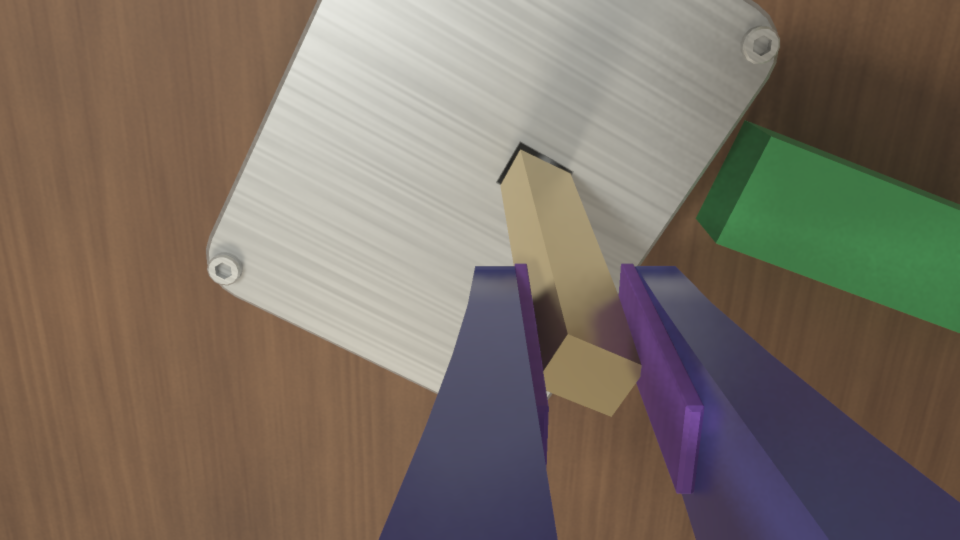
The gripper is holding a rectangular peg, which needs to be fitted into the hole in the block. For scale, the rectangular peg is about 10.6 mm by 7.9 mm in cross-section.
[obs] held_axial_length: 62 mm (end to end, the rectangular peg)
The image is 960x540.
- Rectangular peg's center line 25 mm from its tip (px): (551, 237)
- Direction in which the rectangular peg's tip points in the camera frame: [-0.04, -0.47, 0.88]
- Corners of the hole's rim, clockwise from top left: (520, 142), (572, 171), (548, 210), (497, 182)
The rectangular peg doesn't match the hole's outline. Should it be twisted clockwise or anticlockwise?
clockwise
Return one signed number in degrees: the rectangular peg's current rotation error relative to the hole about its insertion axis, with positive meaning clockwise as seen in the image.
-2
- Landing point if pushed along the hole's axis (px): (534, 176)
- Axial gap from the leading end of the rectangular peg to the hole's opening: 2.6 mm
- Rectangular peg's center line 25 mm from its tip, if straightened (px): (545, 222)
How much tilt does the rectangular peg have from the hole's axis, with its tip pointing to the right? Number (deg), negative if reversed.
-1
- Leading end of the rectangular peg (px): (535, 179)
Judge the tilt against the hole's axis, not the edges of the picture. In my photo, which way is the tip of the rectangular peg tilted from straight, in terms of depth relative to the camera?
Toward the camera
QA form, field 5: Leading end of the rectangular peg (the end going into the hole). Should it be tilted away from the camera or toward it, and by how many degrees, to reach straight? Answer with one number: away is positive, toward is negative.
6°
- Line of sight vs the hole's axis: 16 deg
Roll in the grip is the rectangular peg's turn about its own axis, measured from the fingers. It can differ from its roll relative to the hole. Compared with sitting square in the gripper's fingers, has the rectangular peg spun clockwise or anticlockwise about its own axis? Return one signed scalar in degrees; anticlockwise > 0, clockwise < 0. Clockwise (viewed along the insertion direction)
-27
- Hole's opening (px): (534, 177)
